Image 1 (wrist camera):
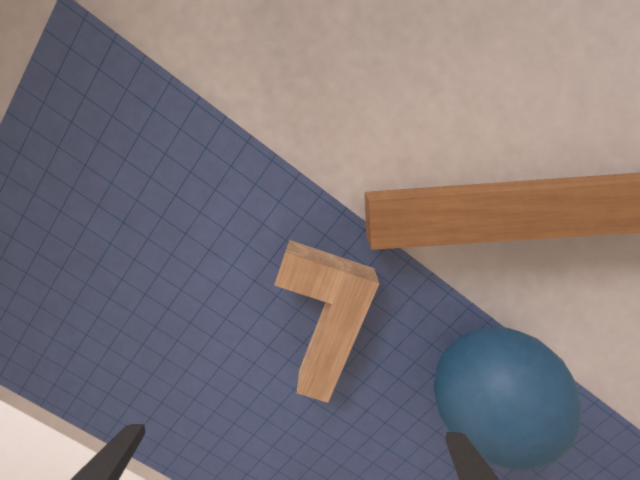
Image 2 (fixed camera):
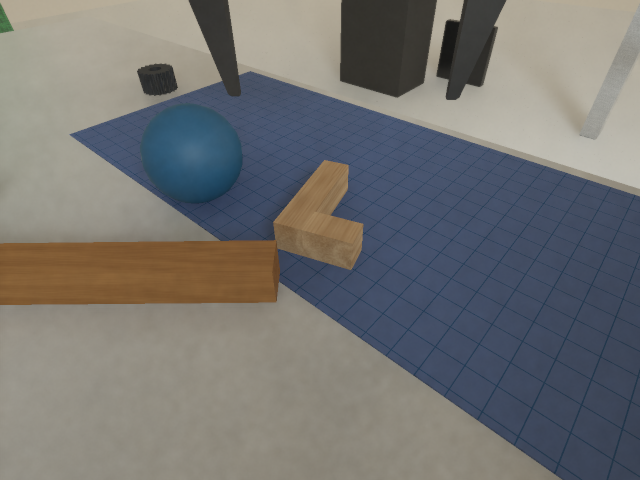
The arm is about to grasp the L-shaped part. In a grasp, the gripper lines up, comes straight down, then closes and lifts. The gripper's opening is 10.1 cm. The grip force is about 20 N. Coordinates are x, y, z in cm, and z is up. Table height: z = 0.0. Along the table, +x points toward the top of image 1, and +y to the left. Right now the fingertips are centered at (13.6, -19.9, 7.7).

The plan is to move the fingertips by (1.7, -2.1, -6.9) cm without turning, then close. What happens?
It's held firmly, and lifts cleanly.

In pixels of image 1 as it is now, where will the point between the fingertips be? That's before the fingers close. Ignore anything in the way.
(347, 296)

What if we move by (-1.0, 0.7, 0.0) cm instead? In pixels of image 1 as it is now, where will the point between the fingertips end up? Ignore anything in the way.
(274, 454)

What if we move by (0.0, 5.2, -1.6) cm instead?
(162, 396)

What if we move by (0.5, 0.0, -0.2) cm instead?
(294, 416)

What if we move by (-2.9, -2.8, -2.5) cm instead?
(366, 442)
